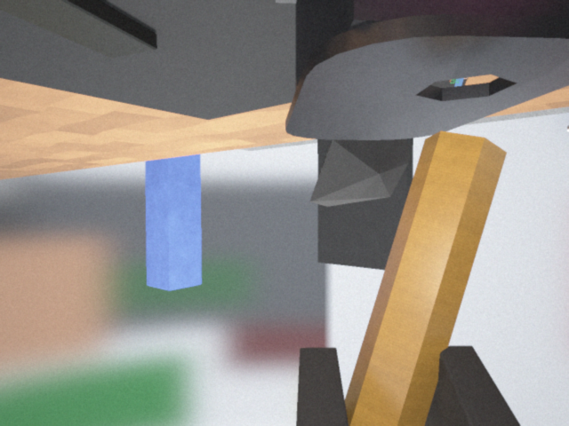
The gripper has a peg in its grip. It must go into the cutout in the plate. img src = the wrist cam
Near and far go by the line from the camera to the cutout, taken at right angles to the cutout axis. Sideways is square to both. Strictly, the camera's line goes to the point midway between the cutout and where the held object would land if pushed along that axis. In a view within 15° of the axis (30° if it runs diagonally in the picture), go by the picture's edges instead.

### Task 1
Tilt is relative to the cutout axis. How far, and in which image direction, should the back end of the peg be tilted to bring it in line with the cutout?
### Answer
15° to the right

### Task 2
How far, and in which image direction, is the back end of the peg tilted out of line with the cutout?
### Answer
15° to the left

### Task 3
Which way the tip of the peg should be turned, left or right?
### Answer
It should be turned to the left.

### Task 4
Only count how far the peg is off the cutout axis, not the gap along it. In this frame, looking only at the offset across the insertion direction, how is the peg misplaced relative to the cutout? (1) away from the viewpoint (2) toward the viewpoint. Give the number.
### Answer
1

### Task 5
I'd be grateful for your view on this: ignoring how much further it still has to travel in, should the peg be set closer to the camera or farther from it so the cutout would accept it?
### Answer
closer

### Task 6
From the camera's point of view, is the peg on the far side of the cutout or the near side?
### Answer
The far side

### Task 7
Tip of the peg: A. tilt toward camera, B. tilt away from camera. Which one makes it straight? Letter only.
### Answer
A
